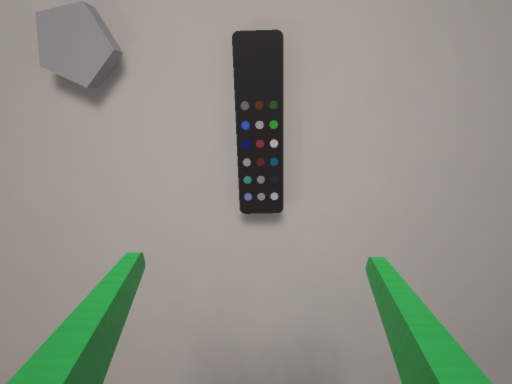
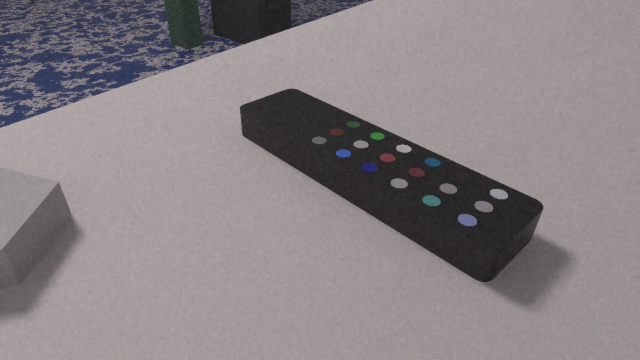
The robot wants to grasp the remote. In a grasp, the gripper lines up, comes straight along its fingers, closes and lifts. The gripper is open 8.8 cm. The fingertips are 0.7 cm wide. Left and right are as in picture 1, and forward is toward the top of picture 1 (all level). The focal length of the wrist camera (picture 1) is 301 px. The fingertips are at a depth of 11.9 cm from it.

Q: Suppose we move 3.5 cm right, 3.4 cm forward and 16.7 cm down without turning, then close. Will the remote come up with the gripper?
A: No.
